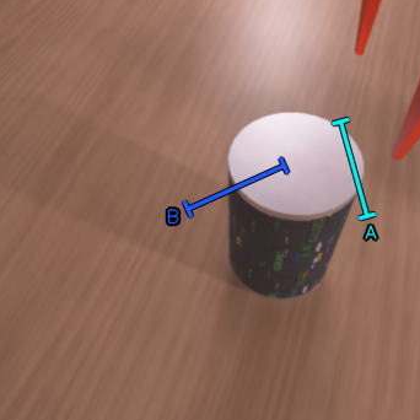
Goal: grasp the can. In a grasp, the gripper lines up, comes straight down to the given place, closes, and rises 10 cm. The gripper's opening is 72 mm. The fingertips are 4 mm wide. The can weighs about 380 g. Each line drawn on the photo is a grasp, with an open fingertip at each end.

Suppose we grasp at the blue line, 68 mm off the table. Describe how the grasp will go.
A finger hits the can on the way in.
